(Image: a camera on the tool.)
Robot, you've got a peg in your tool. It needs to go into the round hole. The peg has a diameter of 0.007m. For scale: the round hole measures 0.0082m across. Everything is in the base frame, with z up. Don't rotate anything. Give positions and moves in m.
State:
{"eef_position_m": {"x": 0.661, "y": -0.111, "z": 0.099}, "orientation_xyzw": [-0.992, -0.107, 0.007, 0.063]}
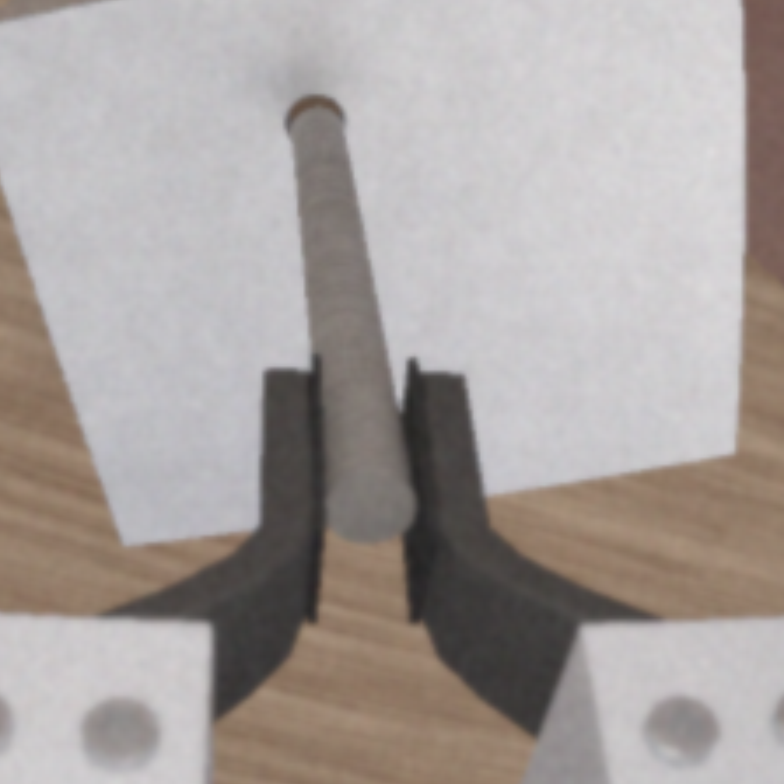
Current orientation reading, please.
[-0.992, -0.107, 0.007, 0.063]
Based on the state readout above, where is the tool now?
{"x": 0.661, "y": -0.111, "z": 0.099}
